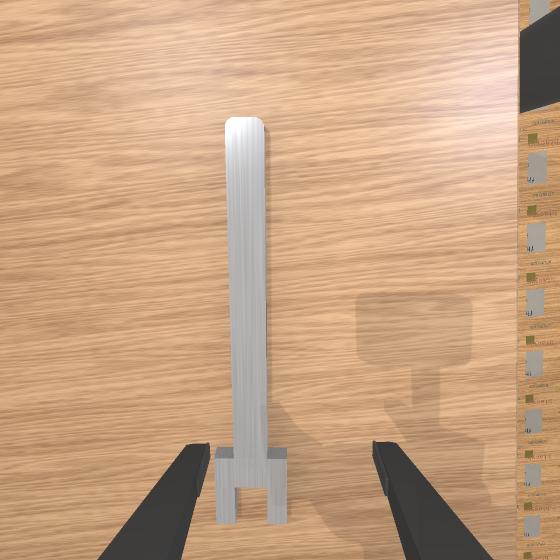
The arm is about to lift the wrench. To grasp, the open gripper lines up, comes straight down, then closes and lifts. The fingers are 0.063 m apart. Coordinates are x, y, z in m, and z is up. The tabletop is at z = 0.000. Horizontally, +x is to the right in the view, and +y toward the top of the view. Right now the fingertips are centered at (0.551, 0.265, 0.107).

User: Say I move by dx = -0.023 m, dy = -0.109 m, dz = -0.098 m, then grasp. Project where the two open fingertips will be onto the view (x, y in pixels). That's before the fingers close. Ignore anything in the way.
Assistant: (207, 507) and (302, 506)

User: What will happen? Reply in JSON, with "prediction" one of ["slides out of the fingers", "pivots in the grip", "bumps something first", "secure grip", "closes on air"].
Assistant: {"prediction": "pivots in the grip"}

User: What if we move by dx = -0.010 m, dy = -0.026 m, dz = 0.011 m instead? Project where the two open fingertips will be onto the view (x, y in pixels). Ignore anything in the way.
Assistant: (180, 527) and (347, 526)

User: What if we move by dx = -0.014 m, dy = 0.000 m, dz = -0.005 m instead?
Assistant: (178, 441) and (335, 440)
